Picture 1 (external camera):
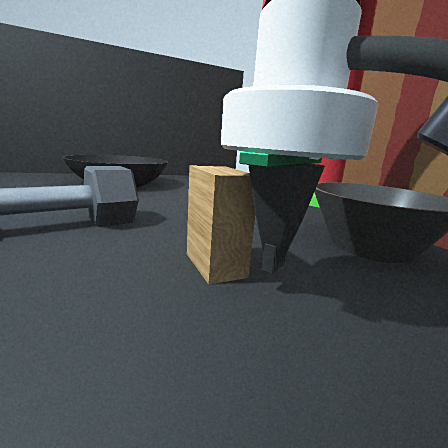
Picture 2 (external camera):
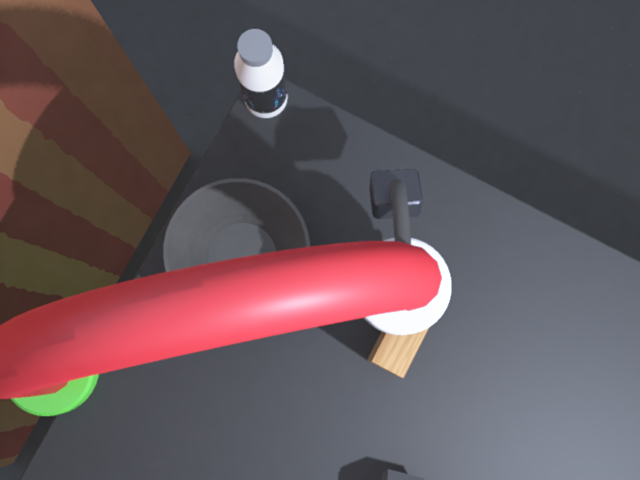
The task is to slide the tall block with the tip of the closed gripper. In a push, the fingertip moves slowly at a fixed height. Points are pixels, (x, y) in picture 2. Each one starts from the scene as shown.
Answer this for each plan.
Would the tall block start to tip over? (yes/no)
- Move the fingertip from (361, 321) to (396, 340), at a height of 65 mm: yes
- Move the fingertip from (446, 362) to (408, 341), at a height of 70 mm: yes
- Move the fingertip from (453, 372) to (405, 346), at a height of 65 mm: yes
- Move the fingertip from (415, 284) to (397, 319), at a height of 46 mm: no
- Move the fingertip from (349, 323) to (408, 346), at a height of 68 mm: yes
